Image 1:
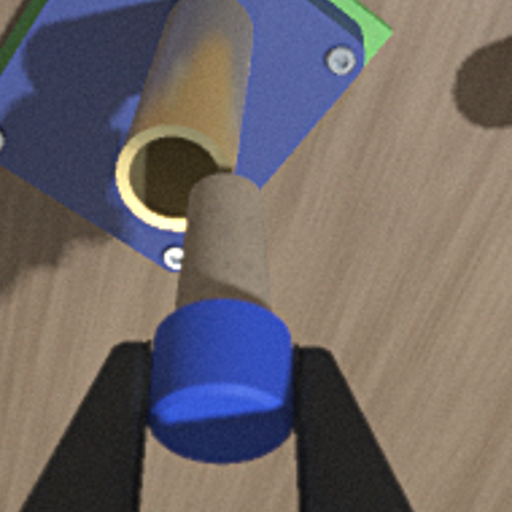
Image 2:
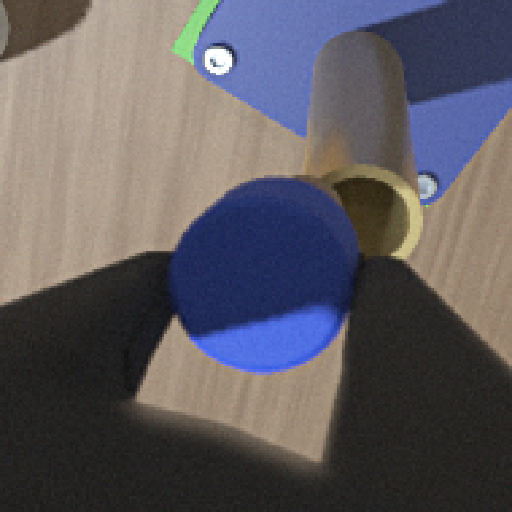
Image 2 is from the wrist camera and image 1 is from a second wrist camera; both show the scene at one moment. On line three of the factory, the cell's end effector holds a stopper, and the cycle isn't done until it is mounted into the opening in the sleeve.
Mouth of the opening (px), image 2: (360, 221)
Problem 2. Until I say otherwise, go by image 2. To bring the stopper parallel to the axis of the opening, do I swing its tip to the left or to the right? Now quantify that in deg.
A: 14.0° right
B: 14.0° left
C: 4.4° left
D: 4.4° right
C
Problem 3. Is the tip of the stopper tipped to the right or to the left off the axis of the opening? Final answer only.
Right
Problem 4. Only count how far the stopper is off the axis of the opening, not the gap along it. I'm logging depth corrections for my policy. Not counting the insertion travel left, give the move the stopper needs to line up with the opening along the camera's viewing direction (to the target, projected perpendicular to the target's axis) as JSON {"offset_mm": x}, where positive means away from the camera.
{"offset_mm": 1.9}
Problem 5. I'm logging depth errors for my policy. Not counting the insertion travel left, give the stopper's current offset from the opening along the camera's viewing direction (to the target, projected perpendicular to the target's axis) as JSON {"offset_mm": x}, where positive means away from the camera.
{"offset_mm": -1.9}
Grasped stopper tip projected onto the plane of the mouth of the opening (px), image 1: (226, 194)
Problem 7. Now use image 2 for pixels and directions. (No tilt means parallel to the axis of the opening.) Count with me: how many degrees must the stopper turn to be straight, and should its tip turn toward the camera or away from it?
16.4 degrees, toward the camera.
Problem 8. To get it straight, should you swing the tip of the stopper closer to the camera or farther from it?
closer
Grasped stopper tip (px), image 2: (304, 214)
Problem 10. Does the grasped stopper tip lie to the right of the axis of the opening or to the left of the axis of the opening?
Left
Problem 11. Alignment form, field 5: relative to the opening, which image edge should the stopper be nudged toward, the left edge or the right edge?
Right edge
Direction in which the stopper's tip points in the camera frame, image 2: [-0.02, -0.22, 0.98]
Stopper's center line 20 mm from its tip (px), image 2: (287, 241)
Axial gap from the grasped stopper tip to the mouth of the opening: 1.9 mm
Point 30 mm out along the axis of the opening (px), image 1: (151, 278)
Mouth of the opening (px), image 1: (174, 179)
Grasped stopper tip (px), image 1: (225, 200)
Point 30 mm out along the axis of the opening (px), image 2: (362, 327)
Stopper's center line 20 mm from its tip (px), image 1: (223, 294)
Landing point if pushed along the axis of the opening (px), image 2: (304, 208)
